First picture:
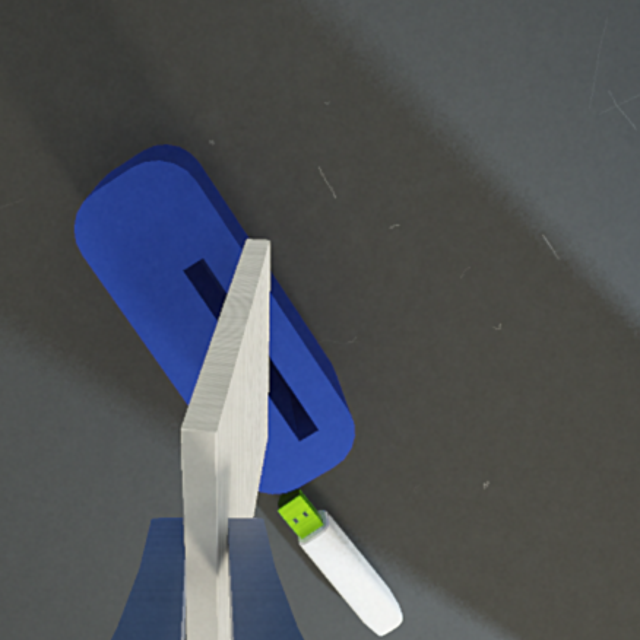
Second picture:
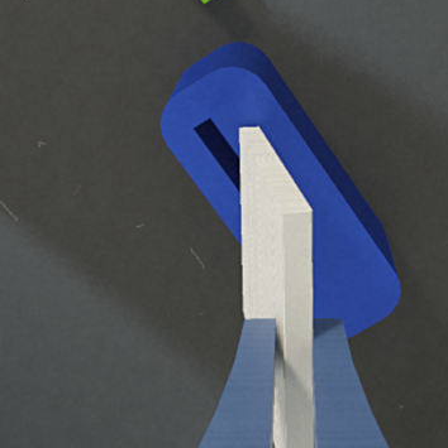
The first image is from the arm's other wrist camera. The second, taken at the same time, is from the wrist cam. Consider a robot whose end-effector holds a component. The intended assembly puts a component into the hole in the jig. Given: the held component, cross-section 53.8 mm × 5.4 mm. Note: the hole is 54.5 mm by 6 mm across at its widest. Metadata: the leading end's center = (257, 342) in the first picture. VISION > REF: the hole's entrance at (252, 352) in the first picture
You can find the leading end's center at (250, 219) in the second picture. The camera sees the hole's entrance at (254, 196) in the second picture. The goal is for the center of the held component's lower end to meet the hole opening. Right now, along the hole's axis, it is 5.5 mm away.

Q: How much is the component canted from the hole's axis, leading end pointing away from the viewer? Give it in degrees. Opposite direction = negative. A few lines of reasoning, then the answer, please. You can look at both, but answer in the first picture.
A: Leading end at (257, 342)
50 mm back along its center line: (228, 465)
If it were straight, that would be at (270, 435)
The difference has a component of 28.1 px away from the viewer
At about 4.89 px/mm, that's 28.1 / 4.89 = 5.7 mm
Its back end leans asin(5.7 / 50) = 7° that way, so its leading end points toward the viewer
Final answer: -7
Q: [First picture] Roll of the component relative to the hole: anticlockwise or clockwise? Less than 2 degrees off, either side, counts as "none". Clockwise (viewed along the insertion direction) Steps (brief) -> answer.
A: Across its leading end, its midline runs from (246, 341) to (268, 343)
Matched to the hole, that would run from (248, 347) to (266, 337)
So it's rolled about 33° clockwise
Final answer: clockwise
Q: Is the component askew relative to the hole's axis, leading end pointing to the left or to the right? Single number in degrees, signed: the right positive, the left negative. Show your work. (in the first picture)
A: Leading end at (257, 342)
50 mm back along its center line: (228, 465)
If it were straight, that would be at (270, 435)
The difference has a component of 45.8 px to the left
At about 5.32 px/mm, that's 45.8 / 5.32 = 8.6 mm
Its back end leans asin(8.6 / 50) = 10° that way, so its leading end points to the right
Final answer: +10
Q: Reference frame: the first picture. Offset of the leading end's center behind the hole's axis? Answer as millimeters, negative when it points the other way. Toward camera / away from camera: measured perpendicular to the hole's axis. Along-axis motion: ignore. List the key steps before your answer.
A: The first picture: leading end at (257, 342), hole at (252, 352)
The second picture: leading end at (250, 219), hole at (254, 196)
Let g be the gap along the axis, d the offset away from the first picture's camera, and s the offset to the right in the first picture
s ≈ 1.6 mm
In the first picture it looks -2.2 mm out along the axis: 0.36 g + 0.93 d - 0.01 s = -2.2
In the second picture it looks 6.5 mm out along the axis: 0.41 g - 0.89 d + 0.21 s = 6.5
Solving: g = 5.4 mm, d = -4.4 mm
Final answer: -4.4
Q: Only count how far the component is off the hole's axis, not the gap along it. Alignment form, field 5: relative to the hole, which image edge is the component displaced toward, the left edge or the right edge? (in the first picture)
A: Right edge
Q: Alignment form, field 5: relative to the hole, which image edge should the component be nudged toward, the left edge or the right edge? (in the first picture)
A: Left edge
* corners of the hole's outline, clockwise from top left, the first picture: (182, 270), (203, 257), (319, 430), (299, 441)
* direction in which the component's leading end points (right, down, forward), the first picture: [0.17, -0.35, 0.92]
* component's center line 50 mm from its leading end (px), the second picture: (275, 290)
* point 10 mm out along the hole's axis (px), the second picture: (253, 211)
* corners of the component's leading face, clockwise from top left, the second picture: (239, 127), (258, 126), (261, 308), (243, 309)
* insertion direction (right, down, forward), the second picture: [-0.01, -0.25, 0.97]
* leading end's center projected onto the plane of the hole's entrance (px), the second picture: (251, 211)
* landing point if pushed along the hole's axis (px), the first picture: (256, 334)
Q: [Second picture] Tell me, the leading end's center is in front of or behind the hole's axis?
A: behind
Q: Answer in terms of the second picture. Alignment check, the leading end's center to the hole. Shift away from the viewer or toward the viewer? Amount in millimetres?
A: toward, 4.7 mm
